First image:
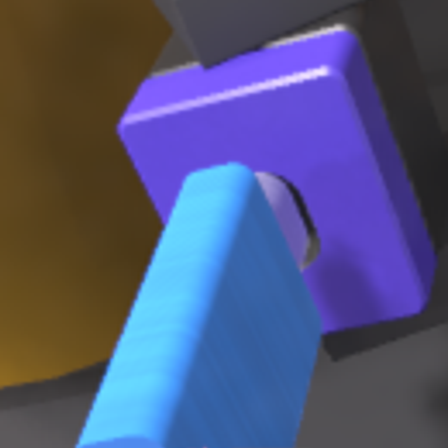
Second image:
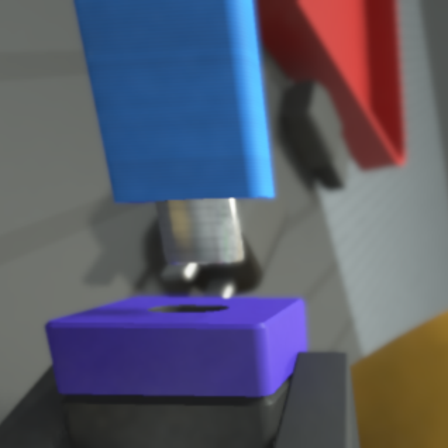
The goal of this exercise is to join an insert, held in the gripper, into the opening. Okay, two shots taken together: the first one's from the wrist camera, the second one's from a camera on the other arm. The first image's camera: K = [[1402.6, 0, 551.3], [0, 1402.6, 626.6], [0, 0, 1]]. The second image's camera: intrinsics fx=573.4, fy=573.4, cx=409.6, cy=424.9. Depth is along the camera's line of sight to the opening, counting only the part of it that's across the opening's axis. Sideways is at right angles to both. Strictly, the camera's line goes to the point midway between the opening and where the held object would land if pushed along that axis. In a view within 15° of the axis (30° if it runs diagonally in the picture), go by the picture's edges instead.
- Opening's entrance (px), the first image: [278, 223]
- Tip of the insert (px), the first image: [269, 216]
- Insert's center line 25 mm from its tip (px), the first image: [203, 425]
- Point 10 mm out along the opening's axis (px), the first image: [253, 290]
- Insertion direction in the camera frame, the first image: [0.05, -0.71, 0.71]
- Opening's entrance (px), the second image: [189, 308]
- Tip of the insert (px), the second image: [205, 262]
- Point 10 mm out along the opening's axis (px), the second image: [176, 210]
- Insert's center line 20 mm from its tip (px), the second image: [169, 33]
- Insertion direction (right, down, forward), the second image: [0.00, 0.94, 0.35]
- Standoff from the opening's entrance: 5.0 mm
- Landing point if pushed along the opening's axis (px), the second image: [211, 310]
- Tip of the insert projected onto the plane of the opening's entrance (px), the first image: [282, 184]

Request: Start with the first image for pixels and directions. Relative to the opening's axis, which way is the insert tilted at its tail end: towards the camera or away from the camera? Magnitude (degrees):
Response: Away, 1.2 deg

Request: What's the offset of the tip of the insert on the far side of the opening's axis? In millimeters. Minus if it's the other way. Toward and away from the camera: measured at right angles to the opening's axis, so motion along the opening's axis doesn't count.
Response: -3.3

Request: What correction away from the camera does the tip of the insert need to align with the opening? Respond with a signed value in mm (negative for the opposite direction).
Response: 3.3

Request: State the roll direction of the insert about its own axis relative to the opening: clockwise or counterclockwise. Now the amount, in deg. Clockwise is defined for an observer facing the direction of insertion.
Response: Clockwise, 0.3 deg
